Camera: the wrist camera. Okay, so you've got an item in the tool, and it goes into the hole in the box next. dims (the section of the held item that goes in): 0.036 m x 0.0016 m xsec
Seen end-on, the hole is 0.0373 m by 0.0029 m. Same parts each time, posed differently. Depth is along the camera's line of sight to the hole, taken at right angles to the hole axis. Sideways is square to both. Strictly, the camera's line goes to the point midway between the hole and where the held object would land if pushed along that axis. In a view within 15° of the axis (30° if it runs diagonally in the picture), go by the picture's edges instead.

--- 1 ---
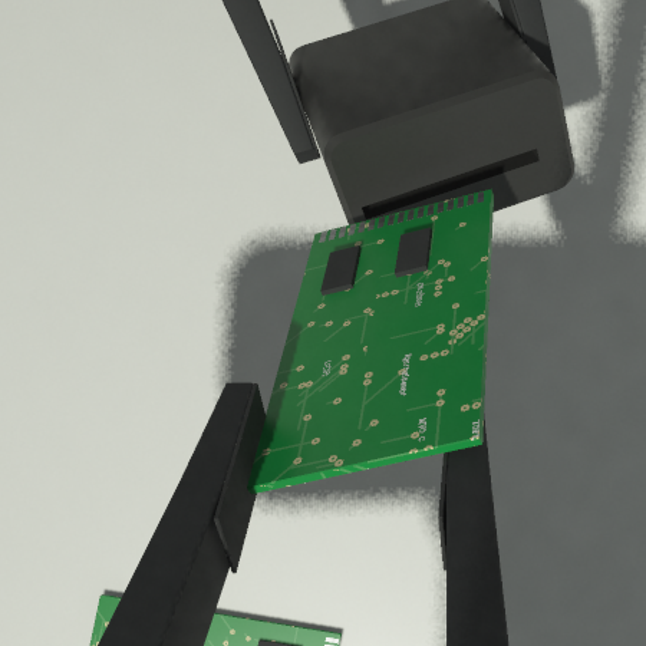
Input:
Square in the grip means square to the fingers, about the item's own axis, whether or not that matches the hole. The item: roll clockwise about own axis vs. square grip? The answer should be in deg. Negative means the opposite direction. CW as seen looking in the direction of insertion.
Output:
-17
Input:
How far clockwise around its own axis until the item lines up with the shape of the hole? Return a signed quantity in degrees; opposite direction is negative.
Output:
5
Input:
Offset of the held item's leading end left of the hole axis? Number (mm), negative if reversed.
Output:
11
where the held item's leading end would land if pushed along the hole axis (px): (394, 195)
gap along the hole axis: 8 mm

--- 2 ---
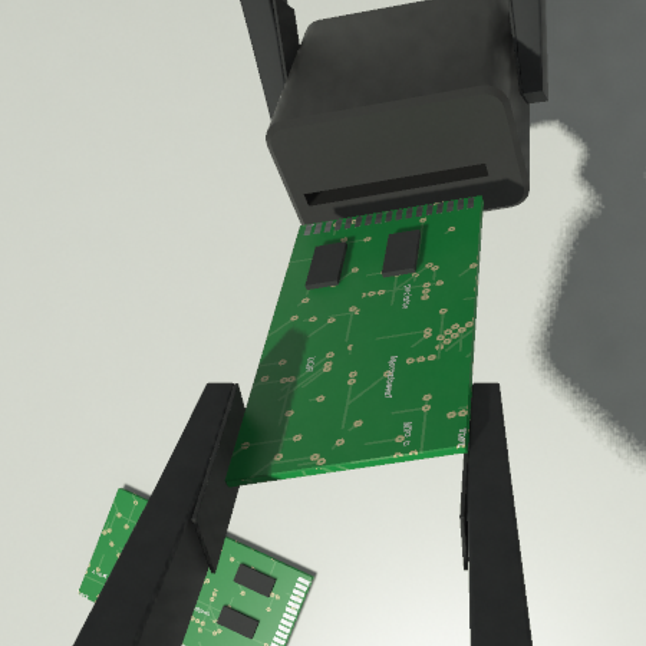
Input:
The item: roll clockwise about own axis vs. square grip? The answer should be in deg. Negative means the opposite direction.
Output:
-12
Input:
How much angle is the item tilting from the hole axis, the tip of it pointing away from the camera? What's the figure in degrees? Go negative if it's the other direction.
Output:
0
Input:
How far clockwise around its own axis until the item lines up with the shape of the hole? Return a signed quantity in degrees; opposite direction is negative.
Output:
0
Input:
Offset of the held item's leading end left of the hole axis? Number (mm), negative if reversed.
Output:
0
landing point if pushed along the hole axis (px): (396, 185)
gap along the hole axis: 10 mm

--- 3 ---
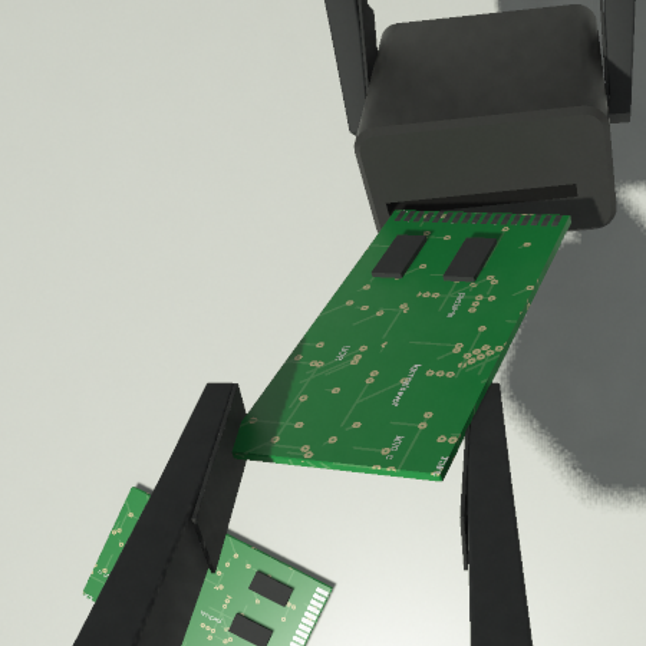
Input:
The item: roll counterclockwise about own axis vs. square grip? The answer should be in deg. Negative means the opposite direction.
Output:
11
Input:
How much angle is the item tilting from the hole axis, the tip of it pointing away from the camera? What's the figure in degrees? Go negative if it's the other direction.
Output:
-3
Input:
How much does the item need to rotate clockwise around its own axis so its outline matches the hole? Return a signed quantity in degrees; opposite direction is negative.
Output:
3
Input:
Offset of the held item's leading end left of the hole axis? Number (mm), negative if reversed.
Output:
0
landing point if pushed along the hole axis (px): (482, 199)
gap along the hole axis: 6 mm

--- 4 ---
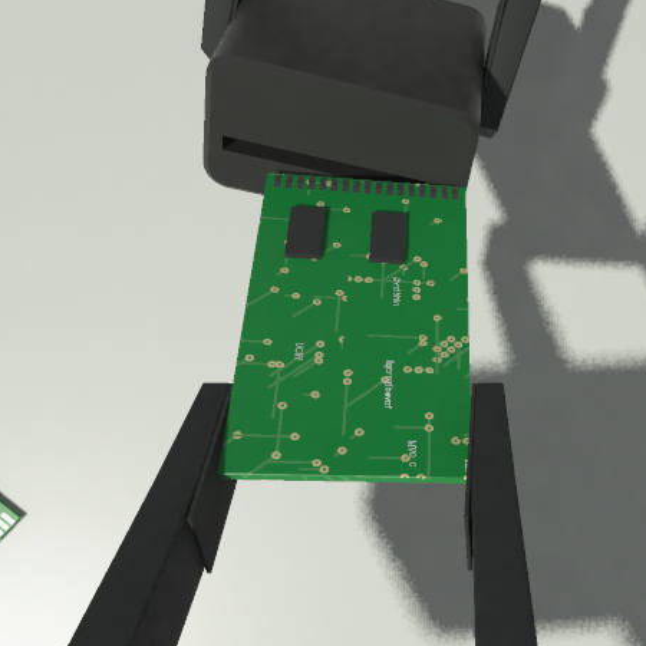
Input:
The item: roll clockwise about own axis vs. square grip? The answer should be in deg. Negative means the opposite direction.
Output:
7
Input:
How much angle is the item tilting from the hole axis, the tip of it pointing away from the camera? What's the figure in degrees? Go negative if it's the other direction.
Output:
-7
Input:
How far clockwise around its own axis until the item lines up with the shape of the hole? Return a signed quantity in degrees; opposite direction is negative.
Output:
7
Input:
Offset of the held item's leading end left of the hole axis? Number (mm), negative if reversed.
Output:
-8
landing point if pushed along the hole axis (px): (369, 177)
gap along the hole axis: 2 mm

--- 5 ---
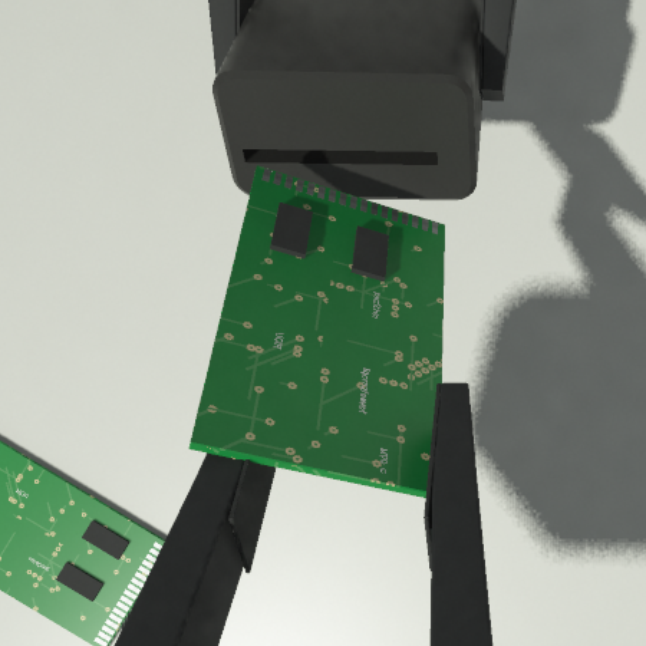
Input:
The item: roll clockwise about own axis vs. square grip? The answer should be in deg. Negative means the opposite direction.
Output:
23
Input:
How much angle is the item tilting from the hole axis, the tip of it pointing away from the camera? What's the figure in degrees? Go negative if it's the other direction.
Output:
-3
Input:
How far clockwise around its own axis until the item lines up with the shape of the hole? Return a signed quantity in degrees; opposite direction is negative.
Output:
-23
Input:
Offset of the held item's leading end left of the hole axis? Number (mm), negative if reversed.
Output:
-4
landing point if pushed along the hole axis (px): (359, 170)
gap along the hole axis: 10 mm

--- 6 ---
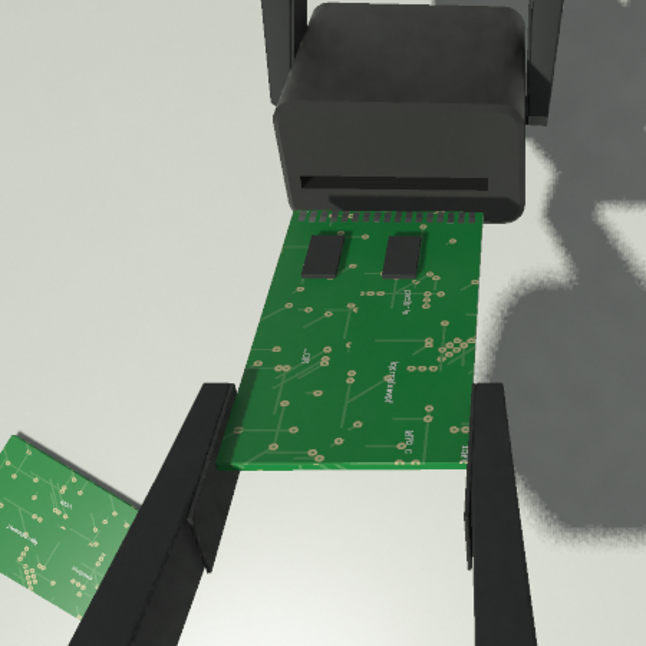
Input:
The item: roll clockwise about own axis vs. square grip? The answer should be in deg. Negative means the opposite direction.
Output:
0
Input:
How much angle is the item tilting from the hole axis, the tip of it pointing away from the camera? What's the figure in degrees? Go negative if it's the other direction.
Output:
0
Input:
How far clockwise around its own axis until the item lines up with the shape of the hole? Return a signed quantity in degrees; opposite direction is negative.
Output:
0
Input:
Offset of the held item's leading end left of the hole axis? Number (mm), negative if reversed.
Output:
0
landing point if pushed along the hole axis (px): (394, 183)
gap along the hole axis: 11 mm

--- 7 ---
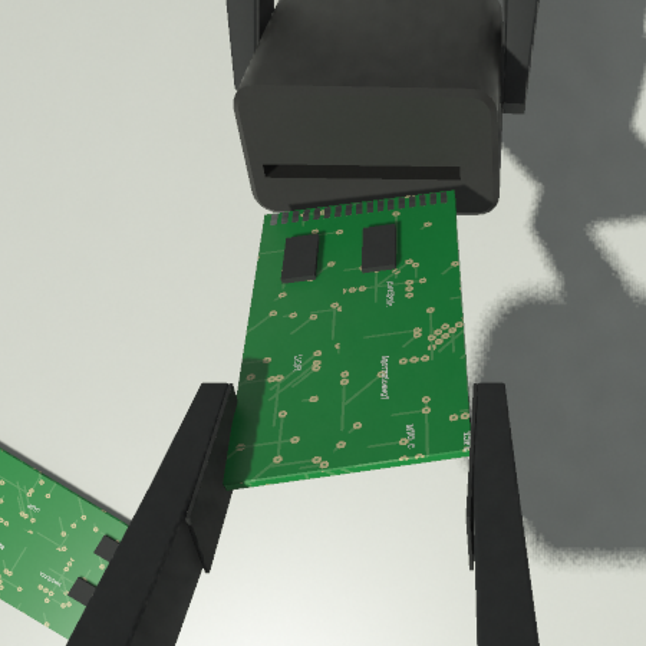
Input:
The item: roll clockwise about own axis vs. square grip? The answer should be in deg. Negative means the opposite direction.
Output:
-6
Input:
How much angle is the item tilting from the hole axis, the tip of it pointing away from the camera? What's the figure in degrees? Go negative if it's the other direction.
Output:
-1
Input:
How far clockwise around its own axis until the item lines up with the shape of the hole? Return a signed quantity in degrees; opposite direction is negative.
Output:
6
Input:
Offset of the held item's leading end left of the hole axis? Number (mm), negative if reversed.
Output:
-1
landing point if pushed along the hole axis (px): (364, 189)
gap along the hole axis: 6 mm

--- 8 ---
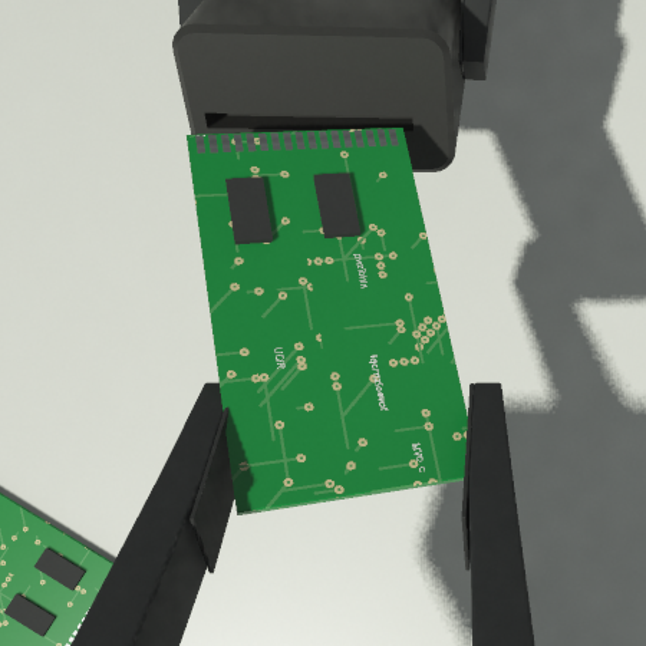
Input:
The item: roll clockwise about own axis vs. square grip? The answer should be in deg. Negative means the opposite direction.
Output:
12
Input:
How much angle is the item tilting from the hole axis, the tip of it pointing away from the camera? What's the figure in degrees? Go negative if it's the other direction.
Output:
-21
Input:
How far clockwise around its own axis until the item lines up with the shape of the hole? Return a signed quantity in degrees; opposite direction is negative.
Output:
-9
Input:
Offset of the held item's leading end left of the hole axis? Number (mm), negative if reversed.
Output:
1
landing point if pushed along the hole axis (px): (309, 108)
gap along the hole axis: 11 mm
